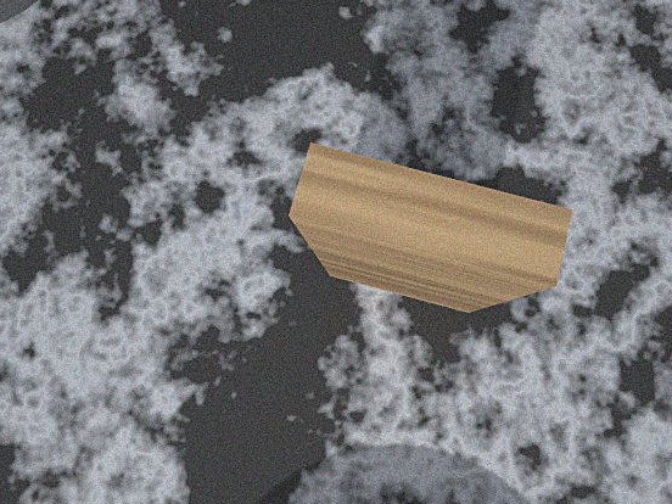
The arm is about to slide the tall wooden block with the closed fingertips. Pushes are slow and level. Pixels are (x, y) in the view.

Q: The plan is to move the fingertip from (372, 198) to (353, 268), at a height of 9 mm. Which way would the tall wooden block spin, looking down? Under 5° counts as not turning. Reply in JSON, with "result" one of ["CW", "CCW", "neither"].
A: {"result": "CCW"}
